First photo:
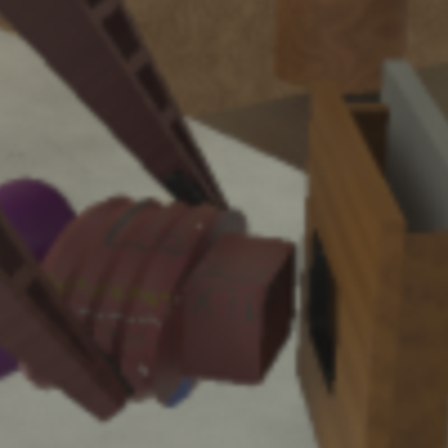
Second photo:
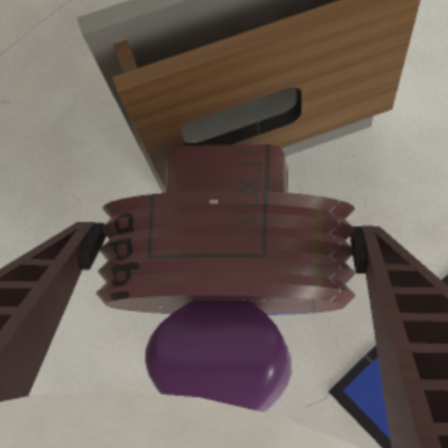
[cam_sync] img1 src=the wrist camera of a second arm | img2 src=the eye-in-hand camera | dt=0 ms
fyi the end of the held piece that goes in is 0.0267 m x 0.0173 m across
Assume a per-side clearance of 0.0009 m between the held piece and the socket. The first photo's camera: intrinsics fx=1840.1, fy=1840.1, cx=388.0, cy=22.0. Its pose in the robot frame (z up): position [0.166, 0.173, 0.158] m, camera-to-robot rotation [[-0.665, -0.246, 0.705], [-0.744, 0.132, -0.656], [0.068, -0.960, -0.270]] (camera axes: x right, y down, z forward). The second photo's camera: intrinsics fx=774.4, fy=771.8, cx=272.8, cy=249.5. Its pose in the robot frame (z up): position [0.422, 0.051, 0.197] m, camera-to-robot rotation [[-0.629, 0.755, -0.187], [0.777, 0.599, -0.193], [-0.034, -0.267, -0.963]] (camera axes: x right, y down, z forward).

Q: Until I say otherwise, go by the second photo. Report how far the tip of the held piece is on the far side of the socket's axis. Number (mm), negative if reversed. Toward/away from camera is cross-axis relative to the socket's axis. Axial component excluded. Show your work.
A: The second photo: tip at [229, 158], socket at [243, 122]
The first photo: tip at [279, 312], socket at [322, 310]
Let g be the gap along the axis, d the offset away from the second photo's camera, and s the offset to the right in the second photo
s ≈ -6.0 mm
In the second photo it looks 6.5 mm out along the axis: 0.91 g + 0.42 d + 0.01 s = 6.5
In the first photo it looks 0.1 mm across the axis (down is positive): 0.93 d + 0.36 s = 0.1
Solving: g = 6.1 mm, d = 2.4 mm
=> 2.4

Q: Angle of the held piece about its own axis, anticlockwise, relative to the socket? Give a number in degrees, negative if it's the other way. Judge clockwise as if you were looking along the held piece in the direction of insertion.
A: 3

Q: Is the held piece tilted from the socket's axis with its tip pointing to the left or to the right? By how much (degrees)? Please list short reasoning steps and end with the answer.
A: Tip at [229, 158]
50 mm back along its center line: [221, 375]
If it were straight, that would be at [304, 360]
The difference has a component of 82.8 px to the left
At about 4.63 px/mm, that's 82.8 / 4.63 = 17.9 mm
Its back end leans asin(17.9 / 50) = 21° that way, so its tip points to the right
=> 21° right

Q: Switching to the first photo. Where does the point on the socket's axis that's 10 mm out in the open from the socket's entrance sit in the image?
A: [260, 311]

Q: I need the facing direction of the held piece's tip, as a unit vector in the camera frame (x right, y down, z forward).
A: [0.98, 0.10, -0.16]

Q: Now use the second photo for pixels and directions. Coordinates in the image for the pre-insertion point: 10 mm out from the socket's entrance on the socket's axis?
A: [257, 160]

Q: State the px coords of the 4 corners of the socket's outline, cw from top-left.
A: [178, 125], [301, 83], [301, 120], [190, 158]

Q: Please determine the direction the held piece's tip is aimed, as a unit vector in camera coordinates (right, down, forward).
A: [0.02, -0.97, 0.25]

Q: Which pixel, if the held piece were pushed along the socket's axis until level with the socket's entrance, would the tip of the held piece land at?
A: [220, 136]

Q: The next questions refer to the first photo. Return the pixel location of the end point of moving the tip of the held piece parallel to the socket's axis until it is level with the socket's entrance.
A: [316, 311]
